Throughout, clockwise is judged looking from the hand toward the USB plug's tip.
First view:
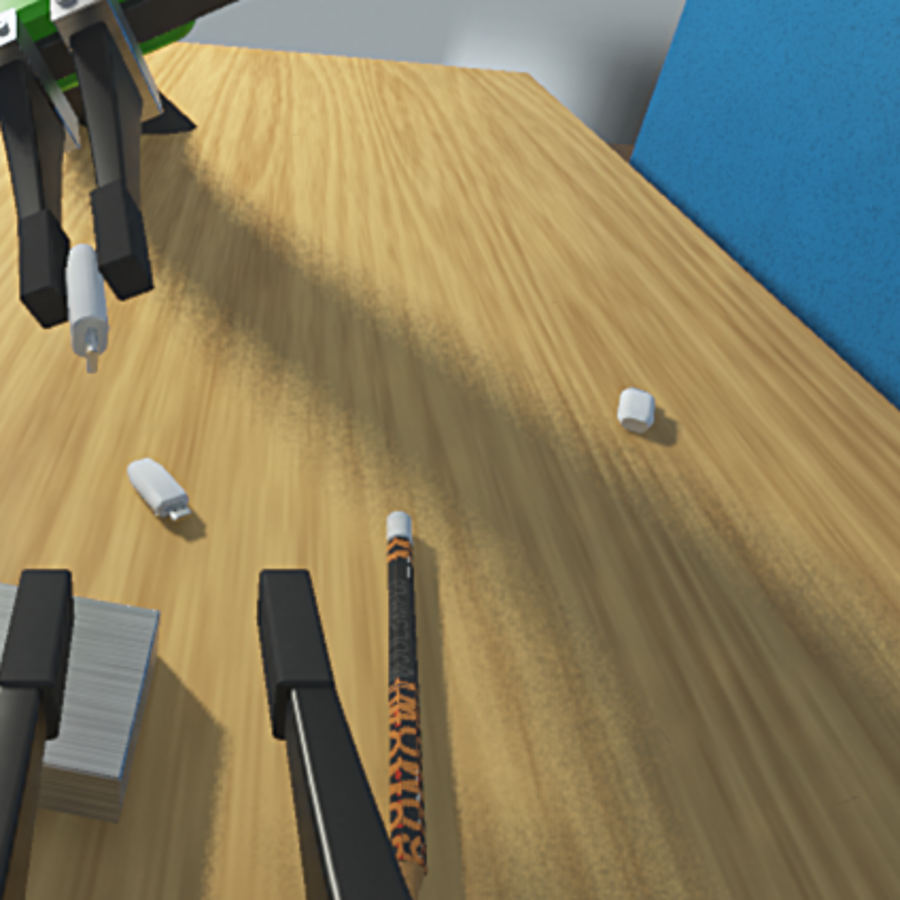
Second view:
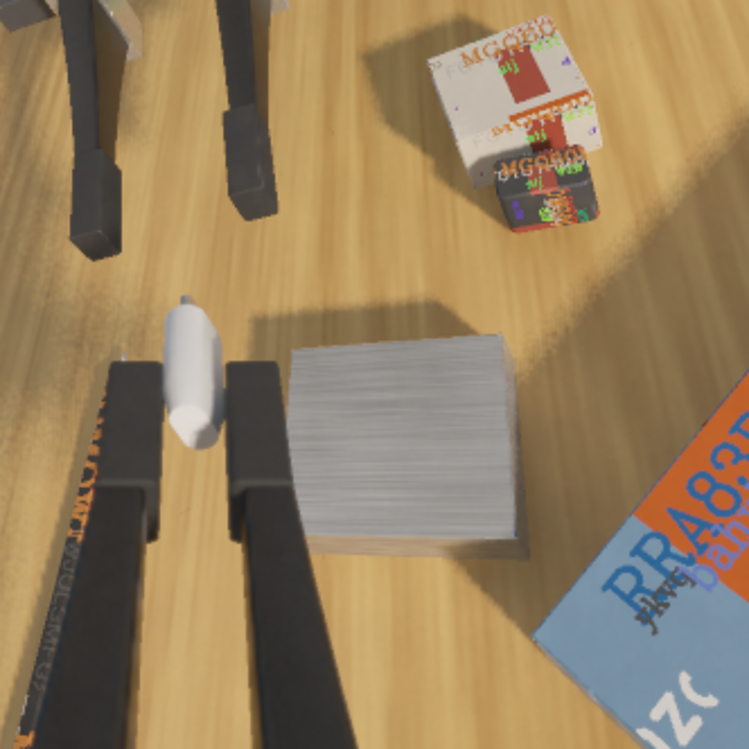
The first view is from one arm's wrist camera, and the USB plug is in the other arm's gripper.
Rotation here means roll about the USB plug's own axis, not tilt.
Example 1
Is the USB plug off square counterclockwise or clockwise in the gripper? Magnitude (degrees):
28 degrees counterclockwise

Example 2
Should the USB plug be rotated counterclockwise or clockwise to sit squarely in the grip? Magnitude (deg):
28 degrees clockwise
